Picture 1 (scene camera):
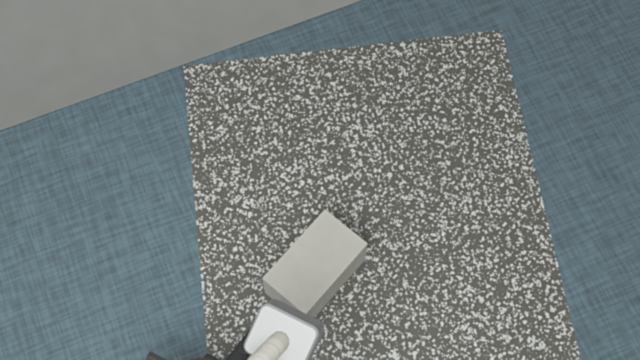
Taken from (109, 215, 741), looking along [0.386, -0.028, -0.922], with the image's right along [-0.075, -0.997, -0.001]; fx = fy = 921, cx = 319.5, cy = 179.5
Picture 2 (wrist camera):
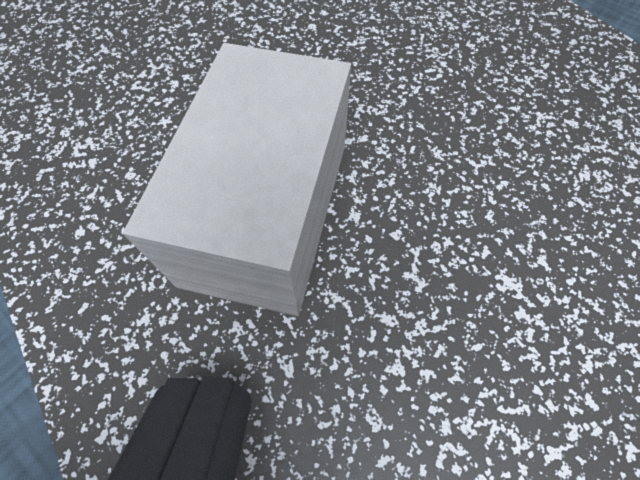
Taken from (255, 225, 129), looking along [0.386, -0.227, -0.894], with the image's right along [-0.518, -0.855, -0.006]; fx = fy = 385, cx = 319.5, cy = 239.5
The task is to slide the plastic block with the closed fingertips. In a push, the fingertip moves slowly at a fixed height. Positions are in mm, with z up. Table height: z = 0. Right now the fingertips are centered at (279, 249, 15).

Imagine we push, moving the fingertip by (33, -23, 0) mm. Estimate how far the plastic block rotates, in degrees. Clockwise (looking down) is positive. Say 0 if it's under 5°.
0

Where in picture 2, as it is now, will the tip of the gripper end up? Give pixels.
(228, 262)

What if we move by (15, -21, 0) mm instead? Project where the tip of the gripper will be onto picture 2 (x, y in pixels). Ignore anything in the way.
(246, 313)

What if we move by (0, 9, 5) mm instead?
(167, 415)
